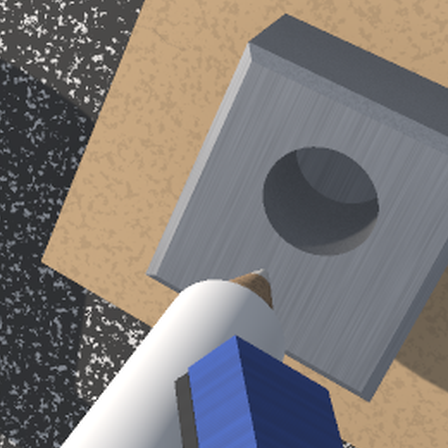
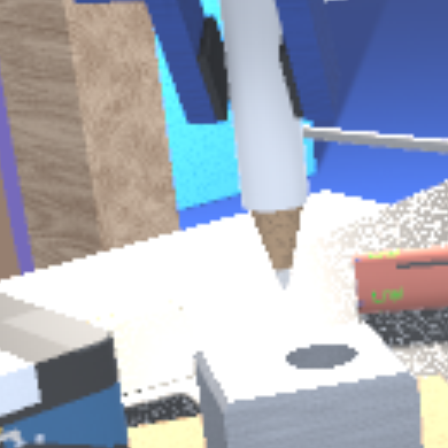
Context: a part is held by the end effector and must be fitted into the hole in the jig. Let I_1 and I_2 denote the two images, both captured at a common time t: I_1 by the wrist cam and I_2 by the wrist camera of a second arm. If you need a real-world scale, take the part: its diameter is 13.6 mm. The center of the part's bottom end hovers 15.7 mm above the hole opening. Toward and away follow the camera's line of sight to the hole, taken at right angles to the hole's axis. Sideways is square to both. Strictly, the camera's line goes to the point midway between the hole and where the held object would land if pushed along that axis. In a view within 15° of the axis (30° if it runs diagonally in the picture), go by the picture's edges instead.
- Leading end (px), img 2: (284, 287)

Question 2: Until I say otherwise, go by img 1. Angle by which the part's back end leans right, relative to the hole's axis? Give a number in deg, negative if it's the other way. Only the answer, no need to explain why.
0
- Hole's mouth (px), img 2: (321, 356)

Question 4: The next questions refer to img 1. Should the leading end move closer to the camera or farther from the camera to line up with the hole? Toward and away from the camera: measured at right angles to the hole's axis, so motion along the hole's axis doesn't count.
Closer

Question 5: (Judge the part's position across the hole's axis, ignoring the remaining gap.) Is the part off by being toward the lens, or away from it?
Away from the lens, 6 mm.

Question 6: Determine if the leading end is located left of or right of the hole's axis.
Left
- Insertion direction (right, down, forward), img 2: [0.06, 0.91, 0.41]
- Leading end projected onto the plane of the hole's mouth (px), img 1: (290, 231)
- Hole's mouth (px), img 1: (319, 201)
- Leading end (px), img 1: (263, 274)
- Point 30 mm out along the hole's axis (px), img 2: (308, 218)
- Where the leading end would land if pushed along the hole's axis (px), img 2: (291, 358)
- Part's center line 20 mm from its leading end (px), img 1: (220, 343)
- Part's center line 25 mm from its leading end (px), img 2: (272, 169)
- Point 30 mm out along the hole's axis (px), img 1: (267, 288)
